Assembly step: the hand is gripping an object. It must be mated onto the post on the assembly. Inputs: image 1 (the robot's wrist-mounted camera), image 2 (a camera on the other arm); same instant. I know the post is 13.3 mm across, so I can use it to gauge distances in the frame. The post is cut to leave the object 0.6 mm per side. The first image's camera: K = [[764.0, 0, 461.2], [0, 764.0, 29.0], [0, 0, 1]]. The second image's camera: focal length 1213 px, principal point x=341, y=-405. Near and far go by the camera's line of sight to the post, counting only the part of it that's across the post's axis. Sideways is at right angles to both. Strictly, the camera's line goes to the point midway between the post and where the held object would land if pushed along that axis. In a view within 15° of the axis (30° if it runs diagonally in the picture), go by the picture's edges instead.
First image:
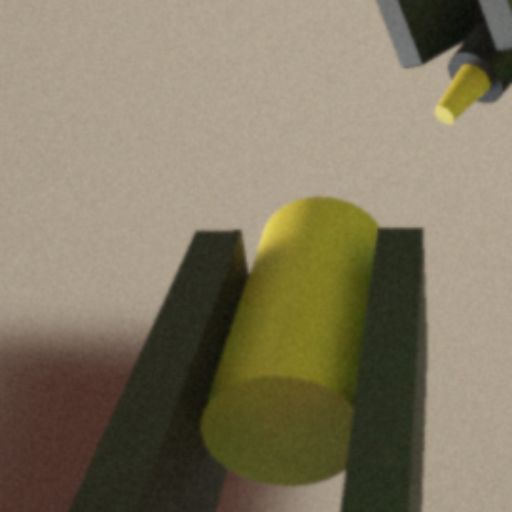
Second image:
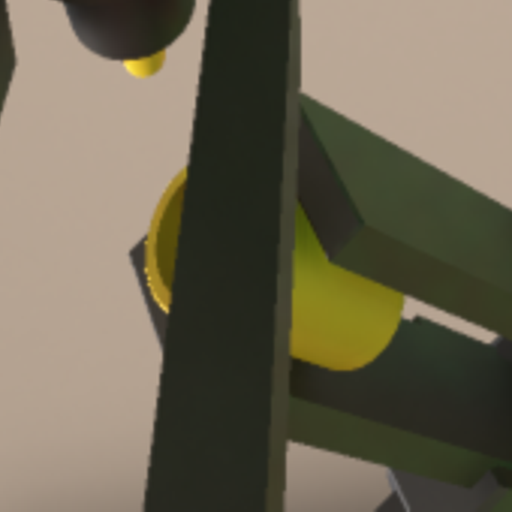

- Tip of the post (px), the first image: x=444, y=115
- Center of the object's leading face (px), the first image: x=324, y=245
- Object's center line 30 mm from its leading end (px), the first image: x=284, y=429
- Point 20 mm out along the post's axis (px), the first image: x=379, y=192
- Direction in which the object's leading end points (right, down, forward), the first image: [-0.01, -0.43, 0.90]
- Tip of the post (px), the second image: x=145, y=58
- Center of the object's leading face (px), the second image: x=202, y=231
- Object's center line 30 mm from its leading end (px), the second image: x=346, y=290
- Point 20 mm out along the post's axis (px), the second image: x=164, y=147
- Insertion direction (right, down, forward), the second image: [0.00, -0.75, -0.66]
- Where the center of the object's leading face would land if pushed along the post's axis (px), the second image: x=176, y=90
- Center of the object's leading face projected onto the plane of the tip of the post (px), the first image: x=448, y=99
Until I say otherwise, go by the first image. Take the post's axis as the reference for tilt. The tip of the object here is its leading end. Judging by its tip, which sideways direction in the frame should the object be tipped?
Right
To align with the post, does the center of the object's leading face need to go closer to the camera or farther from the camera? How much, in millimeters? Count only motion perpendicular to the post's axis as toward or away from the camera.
Farther, 5 mm
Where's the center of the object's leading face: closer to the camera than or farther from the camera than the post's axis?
Closer
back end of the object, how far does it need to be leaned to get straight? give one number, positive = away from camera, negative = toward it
+30°
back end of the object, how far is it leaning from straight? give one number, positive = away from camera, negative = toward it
-30°
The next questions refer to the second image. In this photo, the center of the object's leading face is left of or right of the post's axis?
Right
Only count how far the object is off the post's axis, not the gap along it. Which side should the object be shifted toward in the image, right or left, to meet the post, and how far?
Left, 2 mm
